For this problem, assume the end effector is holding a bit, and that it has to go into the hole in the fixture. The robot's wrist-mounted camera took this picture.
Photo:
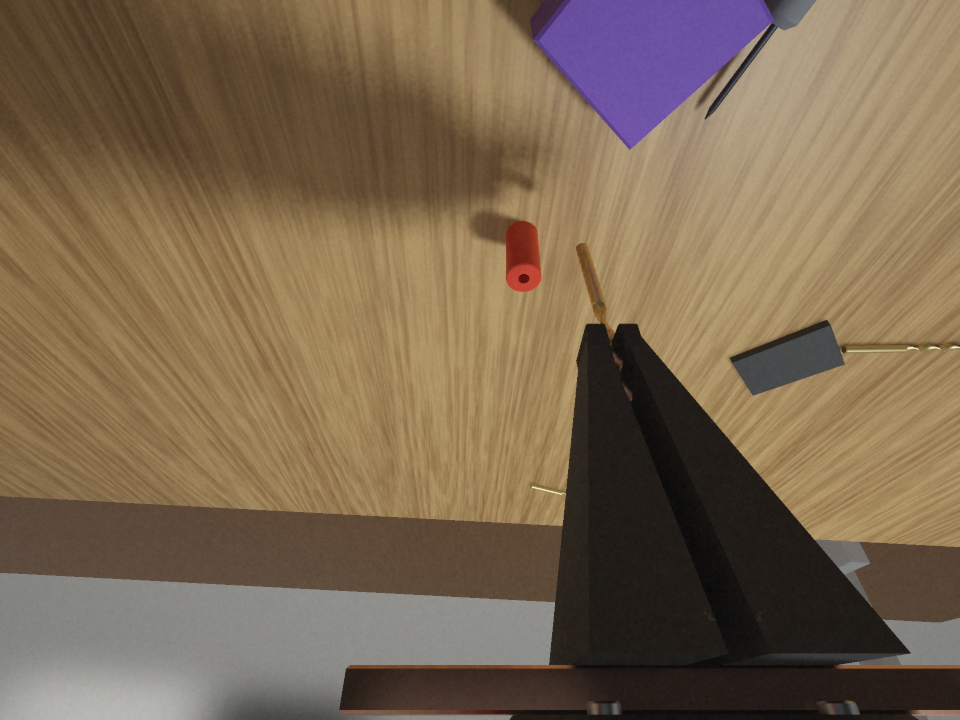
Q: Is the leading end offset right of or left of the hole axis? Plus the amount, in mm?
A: 20.9 mm right
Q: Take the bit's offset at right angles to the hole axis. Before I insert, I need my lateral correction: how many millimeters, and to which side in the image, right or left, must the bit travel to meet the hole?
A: 20.9 mm, left
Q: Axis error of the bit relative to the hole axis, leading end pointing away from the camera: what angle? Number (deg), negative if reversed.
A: -3
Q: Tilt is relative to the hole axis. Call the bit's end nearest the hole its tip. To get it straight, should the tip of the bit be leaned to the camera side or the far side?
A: Lean it 3° to the far side.
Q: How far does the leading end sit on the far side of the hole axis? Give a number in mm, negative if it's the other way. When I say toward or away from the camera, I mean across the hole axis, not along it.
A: -11.4
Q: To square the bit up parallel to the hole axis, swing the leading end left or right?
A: Right
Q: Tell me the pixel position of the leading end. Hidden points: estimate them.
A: (581, 247)
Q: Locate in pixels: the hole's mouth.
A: (523, 278)
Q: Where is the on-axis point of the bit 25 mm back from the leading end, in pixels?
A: (596, 298)
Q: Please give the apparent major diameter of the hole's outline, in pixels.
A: 12
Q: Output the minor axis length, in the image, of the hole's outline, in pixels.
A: 9
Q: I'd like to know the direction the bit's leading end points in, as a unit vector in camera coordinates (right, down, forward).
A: [-0.03, -0.77, 0.64]
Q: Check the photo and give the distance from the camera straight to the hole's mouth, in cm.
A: 16.1 cm
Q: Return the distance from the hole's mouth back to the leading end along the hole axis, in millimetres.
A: 2.6
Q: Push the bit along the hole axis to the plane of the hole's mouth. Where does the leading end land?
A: (580, 242)
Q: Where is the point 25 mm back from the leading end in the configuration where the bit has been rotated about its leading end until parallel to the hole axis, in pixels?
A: (591, 296)
